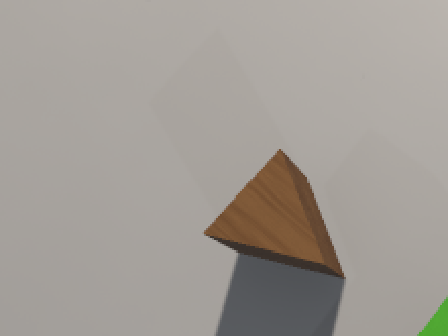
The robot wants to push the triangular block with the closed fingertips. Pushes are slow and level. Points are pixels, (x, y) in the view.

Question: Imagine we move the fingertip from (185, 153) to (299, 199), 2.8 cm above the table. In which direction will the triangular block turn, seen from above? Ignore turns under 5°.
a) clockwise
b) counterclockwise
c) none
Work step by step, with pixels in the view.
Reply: In the view, it goes mostly right.
The center of mass is at (283, 226). Projected to the push's height, it's at (277, 221).
The push's line passes above the center of mass.
Pushing right, above the center of mass, turns it clockwise.
Answer: a
